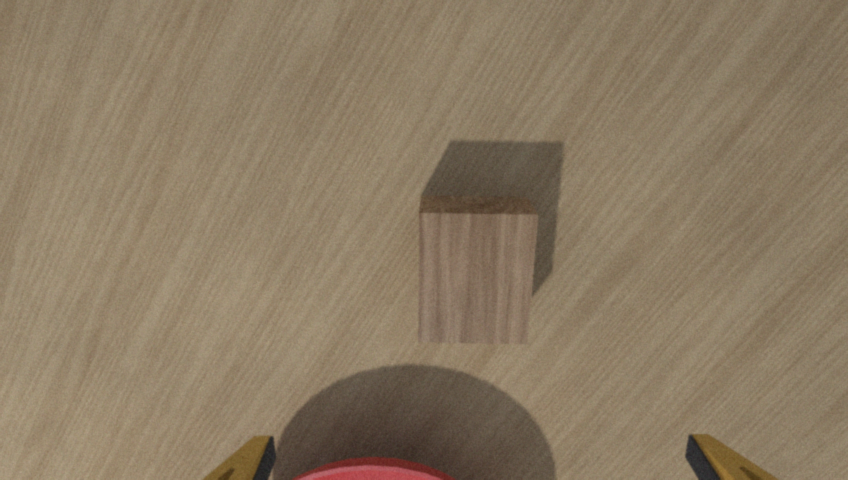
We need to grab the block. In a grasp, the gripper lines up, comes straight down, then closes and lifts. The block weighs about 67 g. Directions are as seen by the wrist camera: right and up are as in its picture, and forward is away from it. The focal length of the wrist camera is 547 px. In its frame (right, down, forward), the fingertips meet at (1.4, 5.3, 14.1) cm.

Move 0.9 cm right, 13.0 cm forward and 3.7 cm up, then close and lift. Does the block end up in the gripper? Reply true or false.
true
